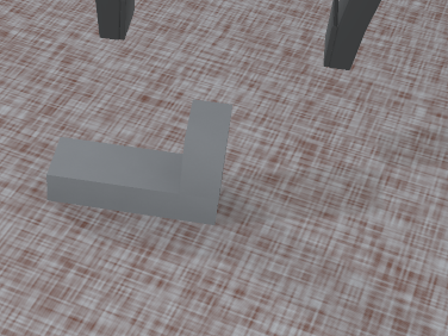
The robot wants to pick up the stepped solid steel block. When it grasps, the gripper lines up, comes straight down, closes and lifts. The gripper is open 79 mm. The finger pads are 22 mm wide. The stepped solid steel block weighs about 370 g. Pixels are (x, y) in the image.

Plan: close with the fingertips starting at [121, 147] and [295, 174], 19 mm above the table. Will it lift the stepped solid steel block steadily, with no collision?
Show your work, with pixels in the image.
Way in: clear.
The fingers overlap it by 28 mm from their tips.
Width at the pads: 17 mm
Once gripped, the pads press on it head-on.
Weight: about 370 g
Center of mass: [156, 170], 22 mm horizontally from the middle of where it's gripped
The pads can hold that.
Answer: Yes.
